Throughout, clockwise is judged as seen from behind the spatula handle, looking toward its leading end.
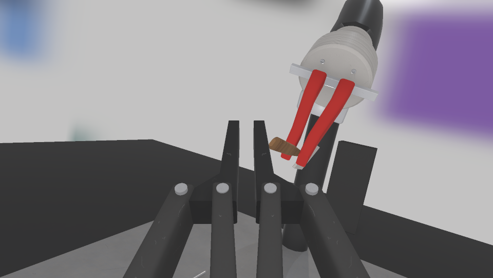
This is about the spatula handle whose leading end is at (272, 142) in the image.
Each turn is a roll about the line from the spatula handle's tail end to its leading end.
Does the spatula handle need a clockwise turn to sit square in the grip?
Yes
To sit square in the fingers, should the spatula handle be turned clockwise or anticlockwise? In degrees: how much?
16° clockwise
